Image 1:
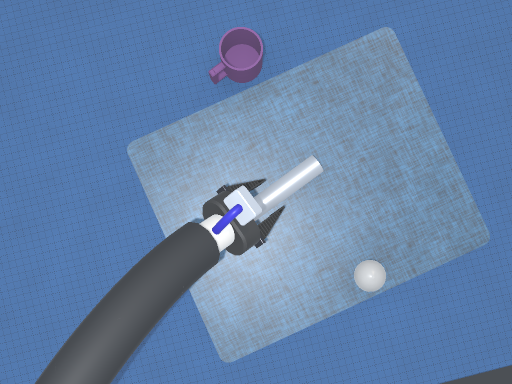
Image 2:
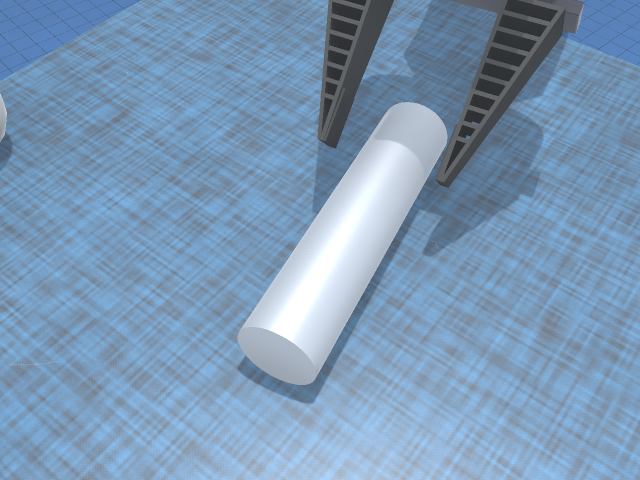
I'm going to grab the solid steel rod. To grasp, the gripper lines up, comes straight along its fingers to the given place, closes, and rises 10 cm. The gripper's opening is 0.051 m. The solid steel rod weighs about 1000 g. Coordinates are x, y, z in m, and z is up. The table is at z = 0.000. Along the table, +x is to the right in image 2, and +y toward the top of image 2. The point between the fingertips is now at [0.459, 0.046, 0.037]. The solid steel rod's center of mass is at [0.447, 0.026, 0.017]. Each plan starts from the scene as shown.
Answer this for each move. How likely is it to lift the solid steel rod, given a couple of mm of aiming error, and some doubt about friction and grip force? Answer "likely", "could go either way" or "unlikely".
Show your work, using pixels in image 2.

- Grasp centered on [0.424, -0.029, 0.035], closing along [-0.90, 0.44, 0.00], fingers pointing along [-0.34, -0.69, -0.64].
Open fingertips: [243, 281] and [365, 331]
Their height above the table: 0.035 m
Way in: clear.
The fingers overlap it by 0.008 m from their tips.
They meet a corner or a slope.
That's too steep for friction to hold.
Answer: unlikely

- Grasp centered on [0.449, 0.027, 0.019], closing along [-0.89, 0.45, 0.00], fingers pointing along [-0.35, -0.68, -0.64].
Open fingertips: [309, 203] and [413, 242]
Their height above the table: 0.019 m
Way in: clear.
The fingers overlap it by 0.034 m from their tips.
Width at the pads: 0.033 m
Once gripped, the pads press on it head-on.
Weight: about 1000 g
Center of mass: [355, 228]
The pads can hold that.
Answer: likely
